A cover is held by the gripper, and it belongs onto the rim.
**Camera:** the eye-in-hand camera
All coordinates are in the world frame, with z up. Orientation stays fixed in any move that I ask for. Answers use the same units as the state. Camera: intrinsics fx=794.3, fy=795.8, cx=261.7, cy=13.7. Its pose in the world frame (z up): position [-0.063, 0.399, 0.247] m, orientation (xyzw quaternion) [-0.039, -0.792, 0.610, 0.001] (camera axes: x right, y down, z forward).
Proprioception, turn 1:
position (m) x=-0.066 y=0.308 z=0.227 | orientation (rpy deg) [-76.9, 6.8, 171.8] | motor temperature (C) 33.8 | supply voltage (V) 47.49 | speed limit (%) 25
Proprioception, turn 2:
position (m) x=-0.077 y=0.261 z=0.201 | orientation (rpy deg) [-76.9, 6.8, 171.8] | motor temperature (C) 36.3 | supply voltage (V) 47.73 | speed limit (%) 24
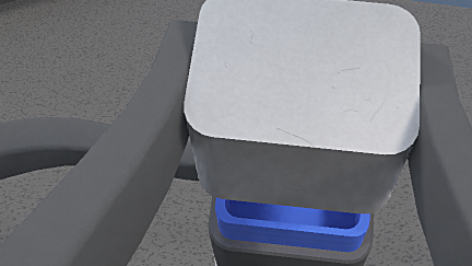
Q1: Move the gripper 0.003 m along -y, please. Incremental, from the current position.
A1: x=0.000 y=-0.003 z=0.000

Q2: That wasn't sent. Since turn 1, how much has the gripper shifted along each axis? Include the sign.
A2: x=-0.011 y=-0.047 z=-0.026

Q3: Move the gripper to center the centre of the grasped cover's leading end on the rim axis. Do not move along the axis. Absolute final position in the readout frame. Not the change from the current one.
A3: x=-0.077 y=0.261 z=0.201
